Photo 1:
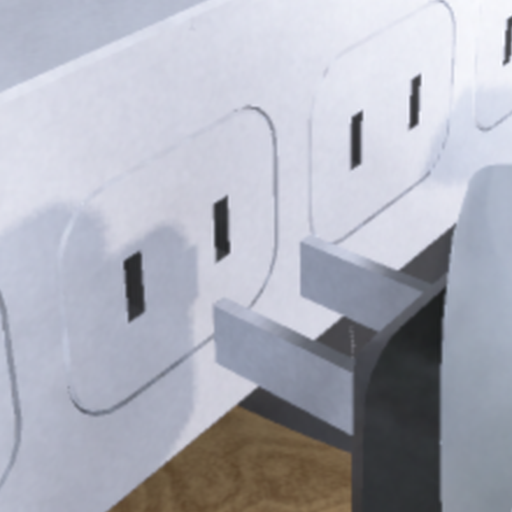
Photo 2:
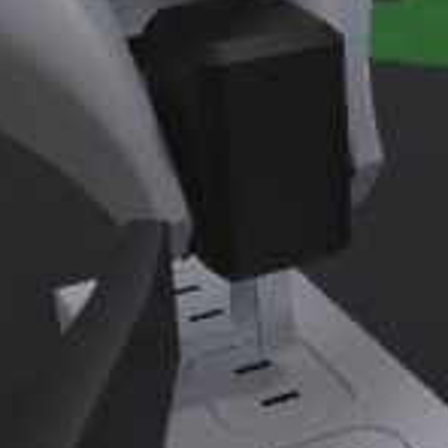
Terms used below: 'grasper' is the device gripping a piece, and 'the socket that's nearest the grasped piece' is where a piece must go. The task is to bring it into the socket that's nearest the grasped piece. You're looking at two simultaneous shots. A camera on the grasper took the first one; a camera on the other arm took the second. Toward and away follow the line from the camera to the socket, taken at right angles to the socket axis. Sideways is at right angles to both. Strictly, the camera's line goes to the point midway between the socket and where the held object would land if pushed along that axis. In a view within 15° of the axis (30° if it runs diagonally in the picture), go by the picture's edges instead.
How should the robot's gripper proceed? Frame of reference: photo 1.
It's lined up and straight, so push it straight in.
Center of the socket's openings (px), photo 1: [179, 257]
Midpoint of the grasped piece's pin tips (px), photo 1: [261, 295]
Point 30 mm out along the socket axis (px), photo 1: [451, 386]
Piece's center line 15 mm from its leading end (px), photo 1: [400, 360]
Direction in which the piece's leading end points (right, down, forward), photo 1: [-0.74, -0.24, 0.63]
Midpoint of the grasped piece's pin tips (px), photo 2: [262, 334]
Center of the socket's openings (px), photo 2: [266, 382]
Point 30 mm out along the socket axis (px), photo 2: [254, 235]
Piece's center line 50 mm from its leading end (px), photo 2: [243, 70]
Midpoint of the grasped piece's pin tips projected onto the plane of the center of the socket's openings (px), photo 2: [266, 382]
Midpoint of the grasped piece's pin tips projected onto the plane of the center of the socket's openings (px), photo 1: [180, 256]
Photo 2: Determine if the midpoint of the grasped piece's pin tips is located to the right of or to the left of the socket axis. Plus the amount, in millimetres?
0.0 mm
